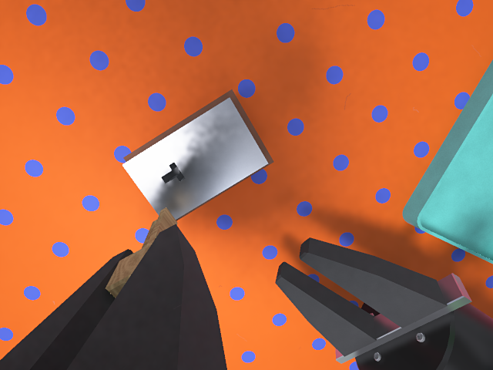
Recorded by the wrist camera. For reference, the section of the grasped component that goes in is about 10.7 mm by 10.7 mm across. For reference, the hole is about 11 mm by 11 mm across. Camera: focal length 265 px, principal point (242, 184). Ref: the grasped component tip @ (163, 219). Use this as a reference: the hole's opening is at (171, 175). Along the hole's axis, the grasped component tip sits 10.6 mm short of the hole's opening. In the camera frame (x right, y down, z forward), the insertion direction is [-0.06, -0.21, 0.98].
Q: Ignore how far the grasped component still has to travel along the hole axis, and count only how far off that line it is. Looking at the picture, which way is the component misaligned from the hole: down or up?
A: Down
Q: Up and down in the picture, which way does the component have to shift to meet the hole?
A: Up
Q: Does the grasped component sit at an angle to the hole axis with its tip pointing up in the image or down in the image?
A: Up
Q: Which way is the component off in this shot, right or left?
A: It's off to the left.
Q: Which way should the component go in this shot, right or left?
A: It should go right.
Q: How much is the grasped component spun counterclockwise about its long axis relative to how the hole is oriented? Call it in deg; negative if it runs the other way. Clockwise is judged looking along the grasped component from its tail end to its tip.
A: -2
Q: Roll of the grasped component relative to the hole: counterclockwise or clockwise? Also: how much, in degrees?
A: Clockwise, 2°
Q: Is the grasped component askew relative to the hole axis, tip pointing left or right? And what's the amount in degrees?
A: Left, 3°
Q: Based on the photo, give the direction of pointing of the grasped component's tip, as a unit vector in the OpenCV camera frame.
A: [-0.12, -0.34, 0.93]
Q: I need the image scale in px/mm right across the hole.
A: 1.8
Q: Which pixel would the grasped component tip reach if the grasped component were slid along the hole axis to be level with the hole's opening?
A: (167, 213)
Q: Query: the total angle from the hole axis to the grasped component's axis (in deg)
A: 8°
